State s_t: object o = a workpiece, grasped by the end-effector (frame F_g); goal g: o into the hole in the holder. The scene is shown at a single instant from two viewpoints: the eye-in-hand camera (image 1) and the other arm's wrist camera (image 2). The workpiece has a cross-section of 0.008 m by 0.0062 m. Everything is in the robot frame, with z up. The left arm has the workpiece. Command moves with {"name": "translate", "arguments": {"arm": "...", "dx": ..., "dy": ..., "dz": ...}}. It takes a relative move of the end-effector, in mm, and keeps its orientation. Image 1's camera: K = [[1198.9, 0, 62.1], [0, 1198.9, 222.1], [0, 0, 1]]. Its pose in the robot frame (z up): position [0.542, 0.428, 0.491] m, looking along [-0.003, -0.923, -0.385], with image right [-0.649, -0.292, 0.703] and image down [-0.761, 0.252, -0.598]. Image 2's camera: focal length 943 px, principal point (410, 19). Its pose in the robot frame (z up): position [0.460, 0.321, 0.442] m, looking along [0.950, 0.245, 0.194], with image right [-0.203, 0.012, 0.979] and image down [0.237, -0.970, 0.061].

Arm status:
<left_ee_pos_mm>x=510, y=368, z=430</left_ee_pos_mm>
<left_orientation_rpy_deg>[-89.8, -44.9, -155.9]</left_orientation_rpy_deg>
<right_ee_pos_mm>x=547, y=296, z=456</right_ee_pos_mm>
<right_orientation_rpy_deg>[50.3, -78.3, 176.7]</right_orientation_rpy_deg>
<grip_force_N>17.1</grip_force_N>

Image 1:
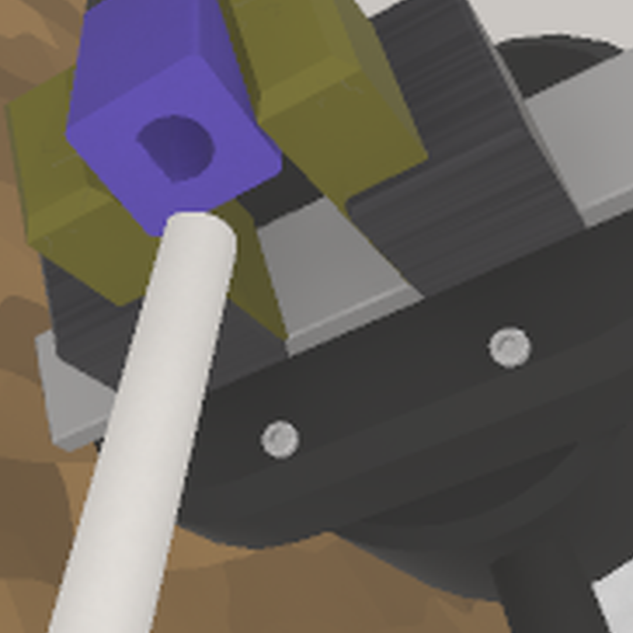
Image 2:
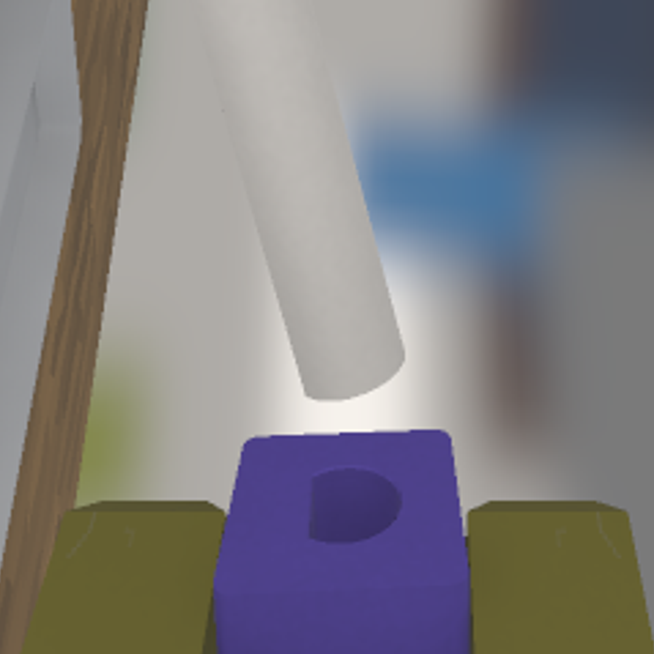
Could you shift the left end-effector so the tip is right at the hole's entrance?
{"name": "translate", "arguments": {"arm": "left", "dx": 8, "dy": -11, "dz": 1}}
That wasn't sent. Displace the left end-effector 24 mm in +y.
{"name": "translate", "arguments": {"arm": "left", "dx": 0, "dy": 24, "dz": 0}}
